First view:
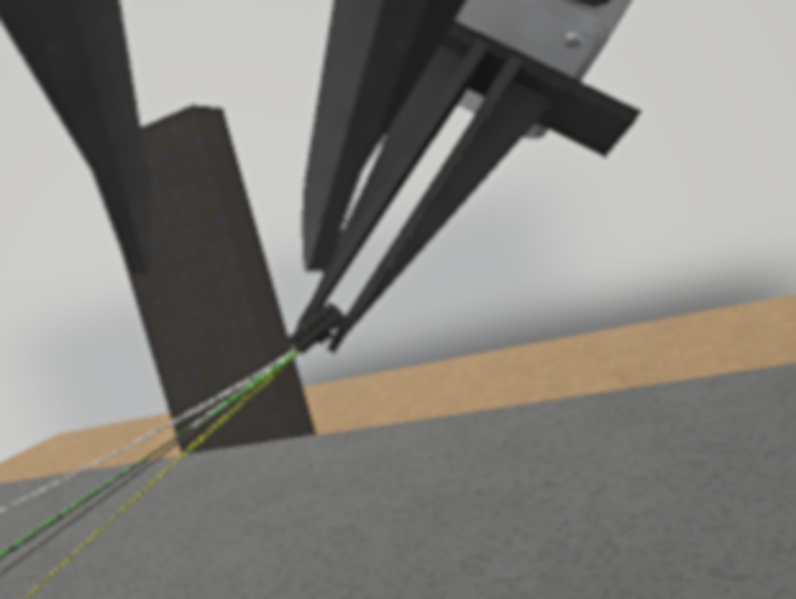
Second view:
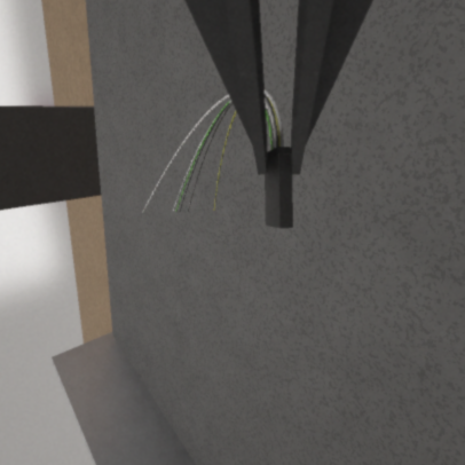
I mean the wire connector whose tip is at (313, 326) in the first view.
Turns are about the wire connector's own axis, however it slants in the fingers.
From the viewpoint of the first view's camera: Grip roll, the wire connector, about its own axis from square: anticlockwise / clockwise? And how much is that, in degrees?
Clockwise, 19°

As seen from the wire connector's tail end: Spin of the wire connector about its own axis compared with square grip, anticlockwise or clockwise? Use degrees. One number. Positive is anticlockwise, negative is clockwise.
19

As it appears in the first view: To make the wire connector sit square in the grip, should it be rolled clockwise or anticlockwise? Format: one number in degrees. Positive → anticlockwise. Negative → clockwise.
19

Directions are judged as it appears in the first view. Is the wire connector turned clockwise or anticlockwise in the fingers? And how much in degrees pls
Clockwise, 19°
